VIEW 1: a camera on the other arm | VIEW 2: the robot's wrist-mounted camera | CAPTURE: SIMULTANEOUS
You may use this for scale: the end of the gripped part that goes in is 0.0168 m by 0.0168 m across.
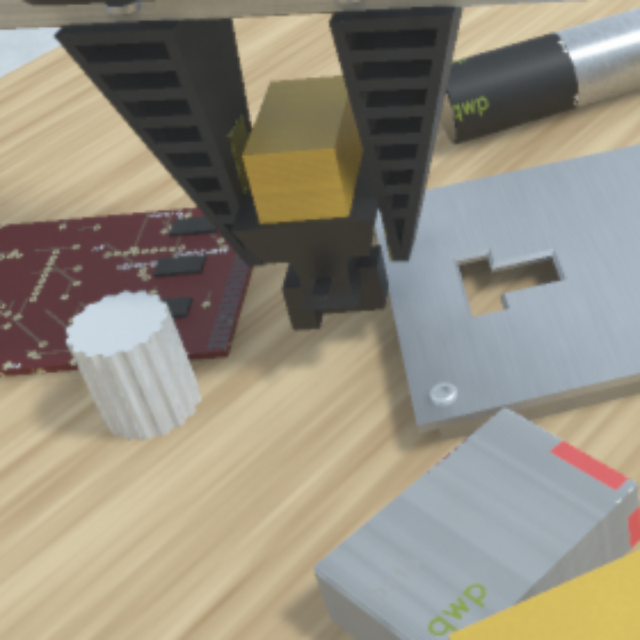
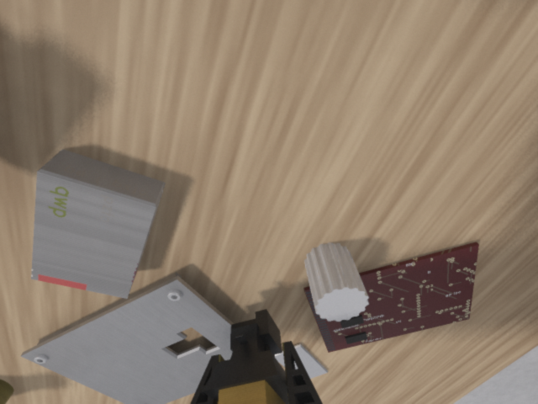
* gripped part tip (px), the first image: (343, 302)
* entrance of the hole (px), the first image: (510, 275)
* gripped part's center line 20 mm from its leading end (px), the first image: (323, 211)
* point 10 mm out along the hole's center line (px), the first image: (503, 233)
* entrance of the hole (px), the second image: (187, 346)
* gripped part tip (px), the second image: (253, 323)
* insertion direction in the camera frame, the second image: [-0.07, -0.57, 0.82]
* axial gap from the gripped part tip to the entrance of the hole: 1.0 mm
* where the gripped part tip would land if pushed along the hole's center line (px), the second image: (253, 321)
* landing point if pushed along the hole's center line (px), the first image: (344, 306)

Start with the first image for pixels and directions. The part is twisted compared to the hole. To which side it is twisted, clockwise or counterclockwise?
Clockwise

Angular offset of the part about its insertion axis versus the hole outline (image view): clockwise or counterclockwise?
clockwise

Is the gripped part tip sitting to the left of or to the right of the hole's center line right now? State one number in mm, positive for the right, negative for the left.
-31.8

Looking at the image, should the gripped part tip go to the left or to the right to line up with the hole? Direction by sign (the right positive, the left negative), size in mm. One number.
31.8

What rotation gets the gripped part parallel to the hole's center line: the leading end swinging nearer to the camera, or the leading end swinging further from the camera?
further

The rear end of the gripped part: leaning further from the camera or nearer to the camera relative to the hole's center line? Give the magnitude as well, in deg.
further, 4 deg

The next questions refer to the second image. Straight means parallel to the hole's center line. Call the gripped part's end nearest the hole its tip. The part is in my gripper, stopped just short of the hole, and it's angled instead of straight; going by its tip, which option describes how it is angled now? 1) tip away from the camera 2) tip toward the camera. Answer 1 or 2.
2

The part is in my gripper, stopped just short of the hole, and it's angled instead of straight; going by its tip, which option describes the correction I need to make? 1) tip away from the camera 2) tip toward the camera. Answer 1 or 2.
1
